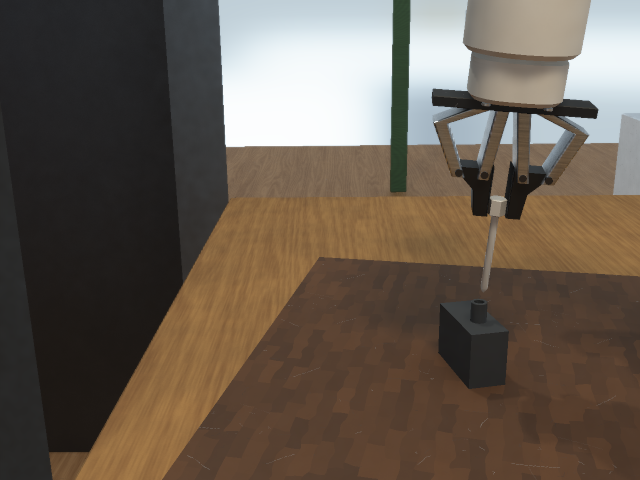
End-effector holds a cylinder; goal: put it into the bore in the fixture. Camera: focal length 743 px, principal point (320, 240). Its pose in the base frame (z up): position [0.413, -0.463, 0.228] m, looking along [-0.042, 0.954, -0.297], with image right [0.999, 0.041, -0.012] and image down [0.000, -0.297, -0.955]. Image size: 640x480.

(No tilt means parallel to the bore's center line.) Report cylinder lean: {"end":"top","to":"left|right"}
{"end":"top","to":"right"}

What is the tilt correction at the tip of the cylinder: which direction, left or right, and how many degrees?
Right, 5.0°

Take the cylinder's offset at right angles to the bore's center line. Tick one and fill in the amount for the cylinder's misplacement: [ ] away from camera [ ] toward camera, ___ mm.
Away from camera, 6.7 mm

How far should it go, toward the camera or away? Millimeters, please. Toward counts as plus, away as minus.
+6.7 mm

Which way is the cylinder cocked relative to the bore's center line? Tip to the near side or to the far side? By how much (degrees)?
4.4° to the far side

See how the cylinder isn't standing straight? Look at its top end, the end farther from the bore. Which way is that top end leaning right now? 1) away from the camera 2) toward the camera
2

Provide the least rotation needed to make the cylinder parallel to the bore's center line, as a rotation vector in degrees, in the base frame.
[-5, -4, 0]

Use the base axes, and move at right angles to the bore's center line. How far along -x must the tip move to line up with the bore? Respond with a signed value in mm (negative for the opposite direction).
3.3

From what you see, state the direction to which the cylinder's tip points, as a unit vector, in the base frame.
[-0.07, 0.09, -0.99]

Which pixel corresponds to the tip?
(483, 291)

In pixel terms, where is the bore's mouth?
(479, 301)

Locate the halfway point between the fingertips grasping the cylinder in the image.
(495, 212)

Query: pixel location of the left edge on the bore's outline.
(474, 301)

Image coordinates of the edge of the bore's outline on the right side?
(484, 301)

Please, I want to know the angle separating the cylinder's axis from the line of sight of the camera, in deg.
64.8

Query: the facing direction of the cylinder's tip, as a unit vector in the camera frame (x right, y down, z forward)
[-0.06, 0.92, 0.38]

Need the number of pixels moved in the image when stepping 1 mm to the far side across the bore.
0.6

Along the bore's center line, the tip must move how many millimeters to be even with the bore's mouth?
4.1 mm

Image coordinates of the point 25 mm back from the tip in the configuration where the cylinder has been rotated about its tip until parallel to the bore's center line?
(485, 254)

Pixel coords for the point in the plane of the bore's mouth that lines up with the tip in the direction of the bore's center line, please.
(482, 297)
